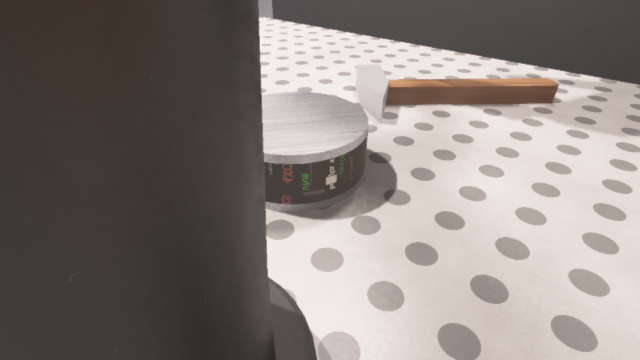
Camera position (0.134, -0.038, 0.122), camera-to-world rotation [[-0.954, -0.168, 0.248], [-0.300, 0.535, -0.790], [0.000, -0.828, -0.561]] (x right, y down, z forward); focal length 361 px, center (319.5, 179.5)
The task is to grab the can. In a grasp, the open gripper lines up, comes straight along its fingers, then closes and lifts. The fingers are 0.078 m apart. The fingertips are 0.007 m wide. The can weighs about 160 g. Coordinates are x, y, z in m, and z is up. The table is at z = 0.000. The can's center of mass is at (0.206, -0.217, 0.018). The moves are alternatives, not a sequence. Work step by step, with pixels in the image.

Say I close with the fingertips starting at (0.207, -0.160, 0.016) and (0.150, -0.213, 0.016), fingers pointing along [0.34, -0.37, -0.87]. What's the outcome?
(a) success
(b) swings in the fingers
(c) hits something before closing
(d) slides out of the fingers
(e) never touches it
Open fingertips: (252, 201) and (387, 164)
Their height above the table: 0.016 m
Way in: clear.
The fingers overlap it by 0.008 m from their tips.
They meet a corner or a slope.
That's too steep for friction to hold.
Answer: d

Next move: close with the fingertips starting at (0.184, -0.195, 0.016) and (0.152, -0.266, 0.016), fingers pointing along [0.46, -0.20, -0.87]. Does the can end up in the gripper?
Open fingertips: (320, 172) and (395, 125)
Their height above the table: 0.016 m
Way in: a finger hits the can at (337, 148).
Answer: No
